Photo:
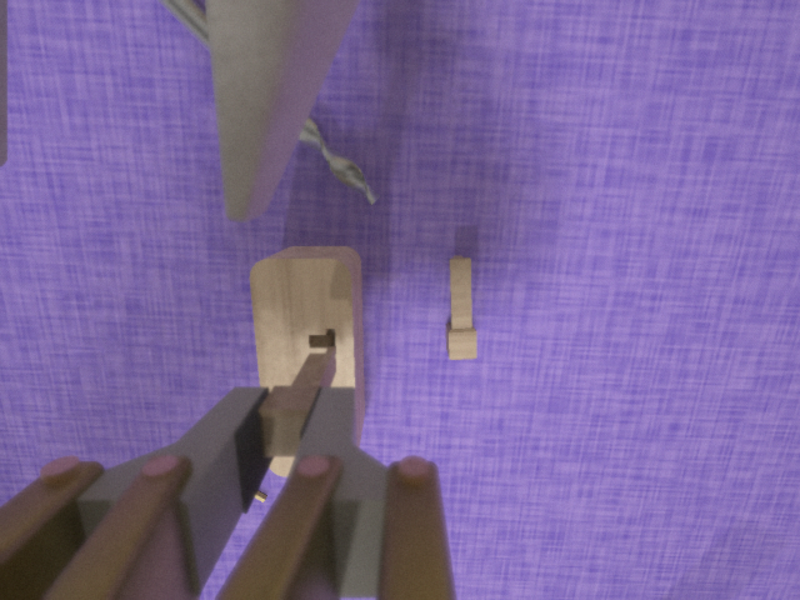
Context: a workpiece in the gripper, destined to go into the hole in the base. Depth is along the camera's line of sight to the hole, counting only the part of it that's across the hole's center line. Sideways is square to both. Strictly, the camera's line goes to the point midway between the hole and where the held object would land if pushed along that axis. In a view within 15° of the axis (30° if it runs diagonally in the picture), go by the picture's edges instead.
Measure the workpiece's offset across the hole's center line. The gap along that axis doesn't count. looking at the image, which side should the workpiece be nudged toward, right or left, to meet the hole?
left
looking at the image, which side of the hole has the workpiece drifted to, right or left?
right
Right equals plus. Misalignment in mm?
2.8 mm
